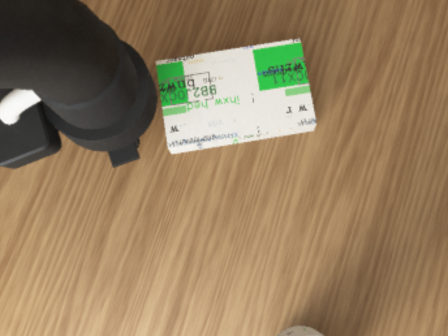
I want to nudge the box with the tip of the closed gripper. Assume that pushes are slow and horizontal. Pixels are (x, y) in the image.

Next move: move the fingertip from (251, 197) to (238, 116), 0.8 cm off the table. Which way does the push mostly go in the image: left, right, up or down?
up

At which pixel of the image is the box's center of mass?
(235, 96)

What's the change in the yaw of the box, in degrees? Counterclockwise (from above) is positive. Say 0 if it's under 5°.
0
